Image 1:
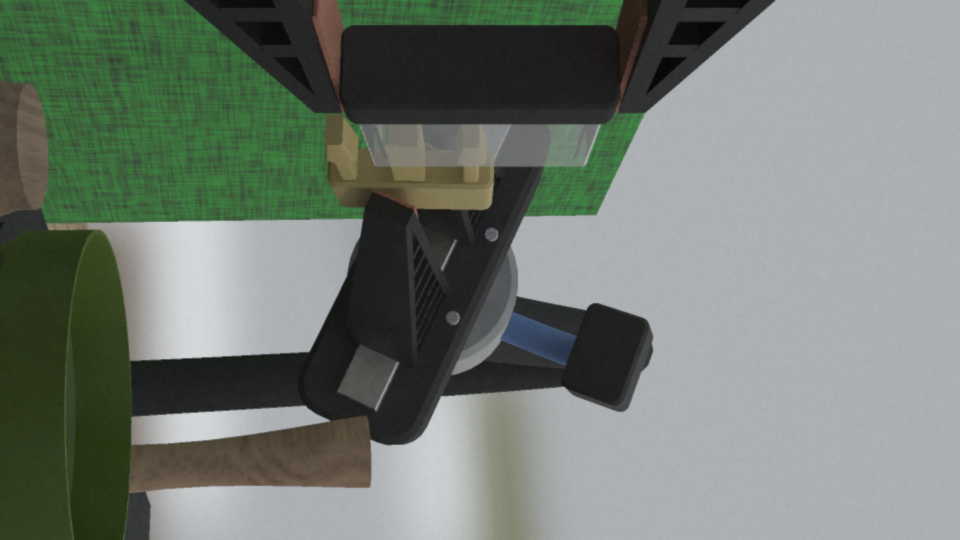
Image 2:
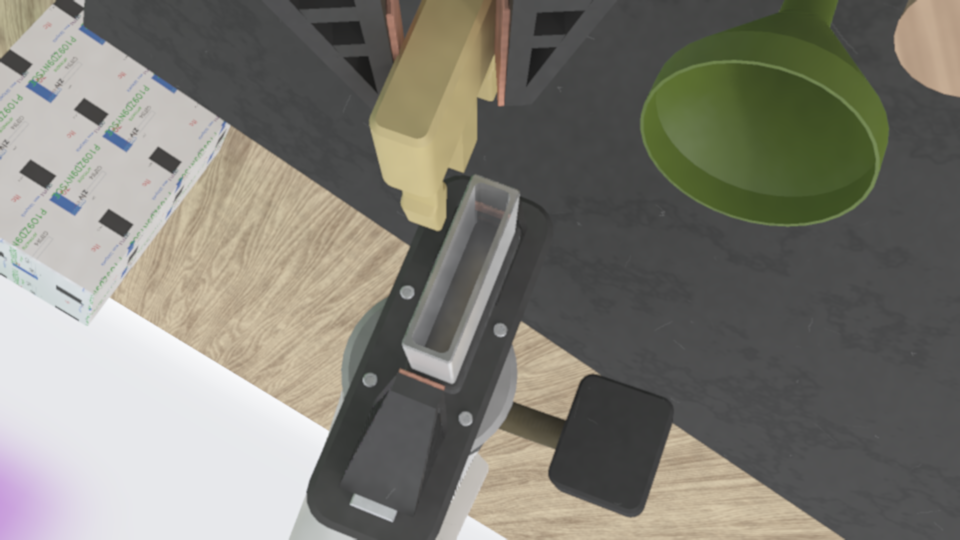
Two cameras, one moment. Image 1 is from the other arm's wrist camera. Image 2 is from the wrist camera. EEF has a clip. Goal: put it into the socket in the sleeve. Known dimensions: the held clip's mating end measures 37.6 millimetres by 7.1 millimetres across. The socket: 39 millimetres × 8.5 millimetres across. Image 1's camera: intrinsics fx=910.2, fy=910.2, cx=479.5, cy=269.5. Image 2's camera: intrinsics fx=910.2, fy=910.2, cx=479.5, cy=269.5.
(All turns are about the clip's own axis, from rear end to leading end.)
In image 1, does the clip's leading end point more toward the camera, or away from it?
Toward

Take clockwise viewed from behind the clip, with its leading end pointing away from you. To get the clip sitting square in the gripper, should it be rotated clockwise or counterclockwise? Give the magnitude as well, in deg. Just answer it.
Counterclockwise, 24°

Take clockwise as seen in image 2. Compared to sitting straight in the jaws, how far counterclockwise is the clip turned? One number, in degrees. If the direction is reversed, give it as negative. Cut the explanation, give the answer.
-24
